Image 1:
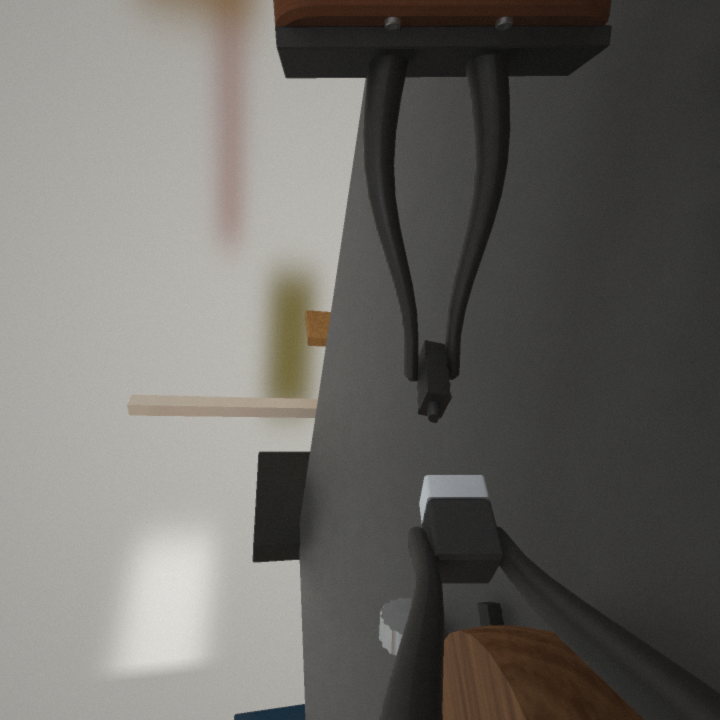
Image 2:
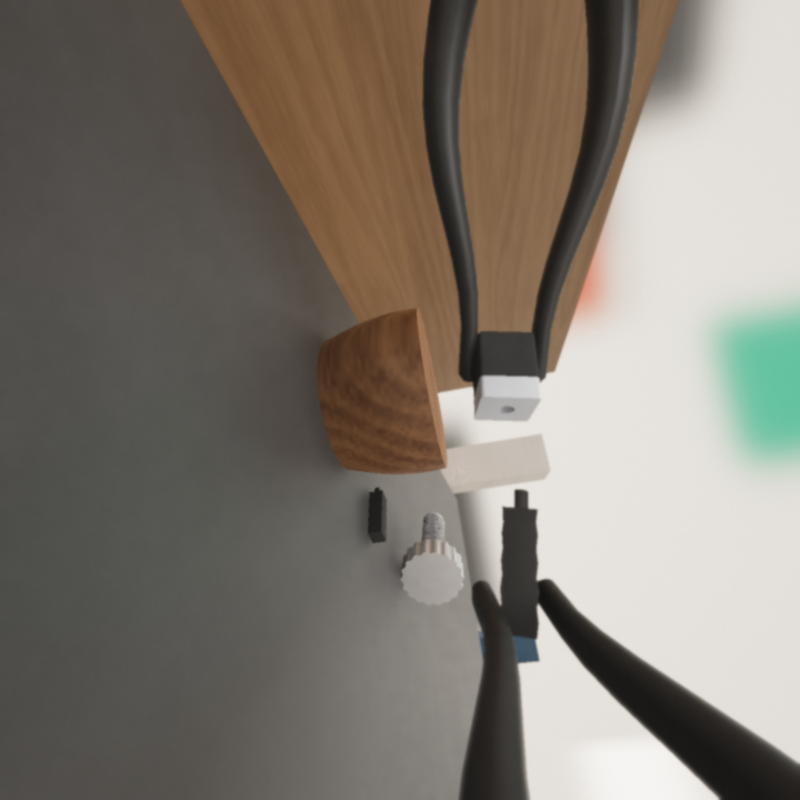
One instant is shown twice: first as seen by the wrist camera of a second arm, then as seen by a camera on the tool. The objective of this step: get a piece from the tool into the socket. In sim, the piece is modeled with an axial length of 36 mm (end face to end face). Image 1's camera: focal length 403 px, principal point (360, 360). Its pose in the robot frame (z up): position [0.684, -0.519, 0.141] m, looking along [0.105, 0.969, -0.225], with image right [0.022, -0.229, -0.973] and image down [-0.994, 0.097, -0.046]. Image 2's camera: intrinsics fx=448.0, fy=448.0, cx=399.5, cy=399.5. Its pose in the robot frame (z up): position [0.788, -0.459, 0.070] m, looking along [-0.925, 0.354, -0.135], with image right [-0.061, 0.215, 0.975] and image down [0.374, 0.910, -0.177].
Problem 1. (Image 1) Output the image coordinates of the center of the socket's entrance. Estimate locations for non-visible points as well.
(450, 491)
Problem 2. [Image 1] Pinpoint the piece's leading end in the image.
(435, 418)
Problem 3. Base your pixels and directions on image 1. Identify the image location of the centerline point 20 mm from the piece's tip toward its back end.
(432, 379)
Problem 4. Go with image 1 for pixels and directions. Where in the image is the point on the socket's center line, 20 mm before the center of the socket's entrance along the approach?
(440, 439)
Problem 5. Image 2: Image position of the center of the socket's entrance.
(505, 409)
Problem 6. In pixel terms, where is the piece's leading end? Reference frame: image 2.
(519, 491)
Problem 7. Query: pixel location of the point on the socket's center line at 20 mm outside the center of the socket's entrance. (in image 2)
(510, 471)
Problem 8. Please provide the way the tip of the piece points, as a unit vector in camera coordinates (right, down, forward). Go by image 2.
[0.12, -0.90, 0.43]
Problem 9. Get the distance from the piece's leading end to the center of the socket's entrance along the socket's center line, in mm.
27 mm
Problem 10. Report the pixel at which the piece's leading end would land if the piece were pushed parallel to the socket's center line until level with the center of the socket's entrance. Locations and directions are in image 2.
(512, 405)
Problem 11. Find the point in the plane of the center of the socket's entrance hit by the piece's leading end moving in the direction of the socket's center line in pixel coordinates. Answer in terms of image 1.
(447, 485)
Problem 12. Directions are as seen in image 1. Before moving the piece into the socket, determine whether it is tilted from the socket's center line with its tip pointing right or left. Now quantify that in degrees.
left, 5°
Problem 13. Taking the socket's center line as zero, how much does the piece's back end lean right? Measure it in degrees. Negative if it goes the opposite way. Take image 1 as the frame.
5
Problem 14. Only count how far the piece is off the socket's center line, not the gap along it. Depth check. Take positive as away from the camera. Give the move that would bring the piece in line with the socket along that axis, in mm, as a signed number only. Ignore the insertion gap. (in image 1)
+4
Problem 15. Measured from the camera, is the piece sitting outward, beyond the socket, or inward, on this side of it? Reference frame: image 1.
Inward
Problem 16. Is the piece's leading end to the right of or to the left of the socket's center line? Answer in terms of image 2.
right
